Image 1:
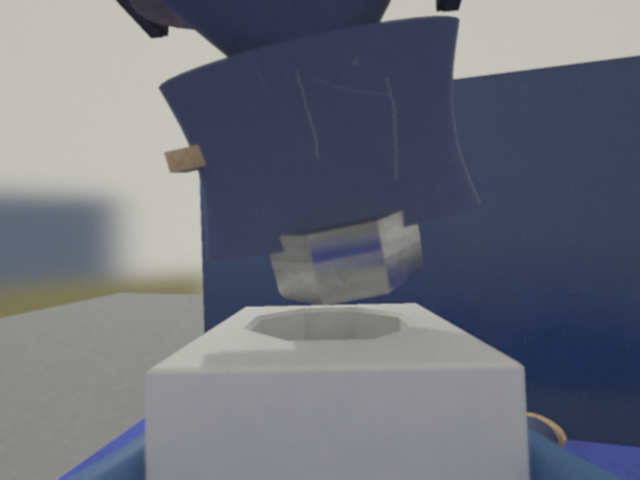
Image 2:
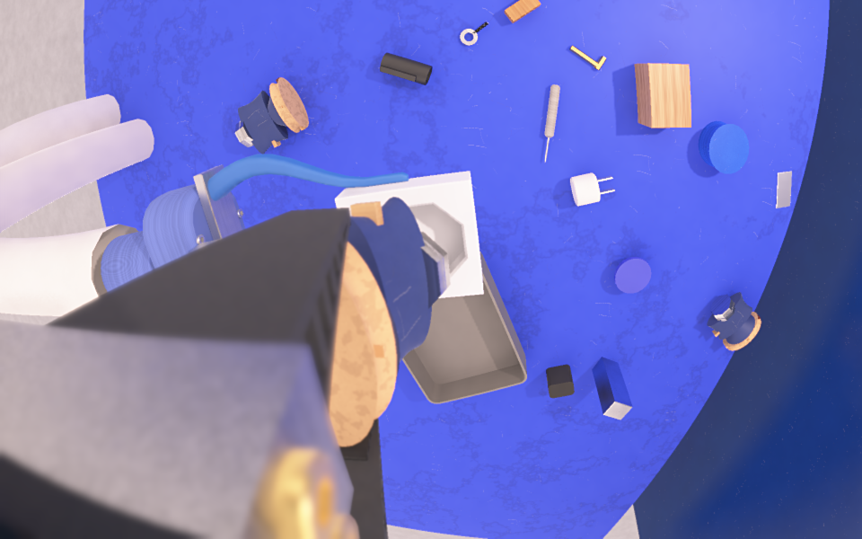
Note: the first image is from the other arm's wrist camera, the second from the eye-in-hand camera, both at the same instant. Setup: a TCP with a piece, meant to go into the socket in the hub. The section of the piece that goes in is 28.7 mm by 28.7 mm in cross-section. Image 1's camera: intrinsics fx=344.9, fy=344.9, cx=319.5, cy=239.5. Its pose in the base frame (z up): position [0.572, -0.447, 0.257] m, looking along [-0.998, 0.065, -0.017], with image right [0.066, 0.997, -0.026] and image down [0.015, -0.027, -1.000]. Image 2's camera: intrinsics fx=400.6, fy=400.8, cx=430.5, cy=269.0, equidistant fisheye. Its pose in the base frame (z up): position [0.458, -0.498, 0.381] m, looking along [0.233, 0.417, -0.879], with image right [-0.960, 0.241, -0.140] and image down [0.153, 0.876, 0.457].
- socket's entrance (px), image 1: (329,320)
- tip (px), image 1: (349,276)
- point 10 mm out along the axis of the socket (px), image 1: (328,274)
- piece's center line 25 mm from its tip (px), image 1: (326,158)
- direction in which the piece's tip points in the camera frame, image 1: [0.20, 0.96, 0.19]
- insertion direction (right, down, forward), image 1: [0.03, 1.00, -0.04]
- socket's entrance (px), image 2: (422,246)
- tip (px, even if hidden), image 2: (414,267)
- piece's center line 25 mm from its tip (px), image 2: (386,290)
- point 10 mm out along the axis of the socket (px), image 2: (419,256)
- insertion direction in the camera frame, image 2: [0.08, -0.45, 0.89]
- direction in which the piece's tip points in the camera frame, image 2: [0.34, -0.30, 0.89]
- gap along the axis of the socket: 9.6 mm
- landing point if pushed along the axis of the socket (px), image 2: (417,257)
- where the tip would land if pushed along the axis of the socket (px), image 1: (351,322)
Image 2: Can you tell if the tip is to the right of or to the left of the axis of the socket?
left
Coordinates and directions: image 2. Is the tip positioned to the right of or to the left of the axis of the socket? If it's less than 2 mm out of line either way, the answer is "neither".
neither
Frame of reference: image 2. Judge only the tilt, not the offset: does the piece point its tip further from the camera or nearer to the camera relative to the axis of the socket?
further
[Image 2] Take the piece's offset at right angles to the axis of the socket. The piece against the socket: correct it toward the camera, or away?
toward the camera
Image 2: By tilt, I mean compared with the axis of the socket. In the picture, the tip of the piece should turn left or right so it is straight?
left
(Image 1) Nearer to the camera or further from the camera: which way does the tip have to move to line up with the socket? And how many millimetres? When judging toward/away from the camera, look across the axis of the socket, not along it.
2.5 mm further
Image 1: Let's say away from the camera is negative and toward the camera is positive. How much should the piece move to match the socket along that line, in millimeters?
-2.5 mm
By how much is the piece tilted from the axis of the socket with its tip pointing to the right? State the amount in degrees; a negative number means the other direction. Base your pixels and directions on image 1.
10
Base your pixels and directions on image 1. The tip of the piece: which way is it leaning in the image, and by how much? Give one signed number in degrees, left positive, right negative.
-10°
